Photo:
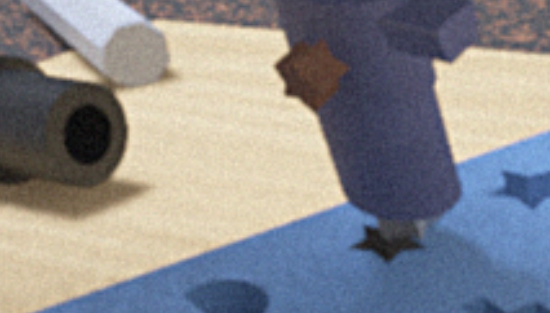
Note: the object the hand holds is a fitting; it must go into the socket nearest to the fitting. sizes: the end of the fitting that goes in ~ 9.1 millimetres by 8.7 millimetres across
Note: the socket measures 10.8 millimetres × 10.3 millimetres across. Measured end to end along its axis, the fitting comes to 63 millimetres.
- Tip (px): [412, 223]
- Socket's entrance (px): [387, 241]
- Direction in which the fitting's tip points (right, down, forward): [0.14, 0.67, 0.73]
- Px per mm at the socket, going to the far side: 3.9
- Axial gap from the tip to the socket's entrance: 1 mm
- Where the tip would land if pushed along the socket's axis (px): [412, 232]
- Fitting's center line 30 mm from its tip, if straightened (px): [409, 11]

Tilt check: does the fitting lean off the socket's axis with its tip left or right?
Right

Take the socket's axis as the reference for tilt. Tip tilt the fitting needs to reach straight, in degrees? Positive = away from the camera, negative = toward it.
-9°

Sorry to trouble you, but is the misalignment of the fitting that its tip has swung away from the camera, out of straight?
Yes

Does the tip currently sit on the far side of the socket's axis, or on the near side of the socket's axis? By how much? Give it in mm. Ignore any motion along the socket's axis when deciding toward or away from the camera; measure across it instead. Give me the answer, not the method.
Far side, 2 mm

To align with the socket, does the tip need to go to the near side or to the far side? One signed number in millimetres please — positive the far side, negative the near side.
-2

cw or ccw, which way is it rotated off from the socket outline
ccw
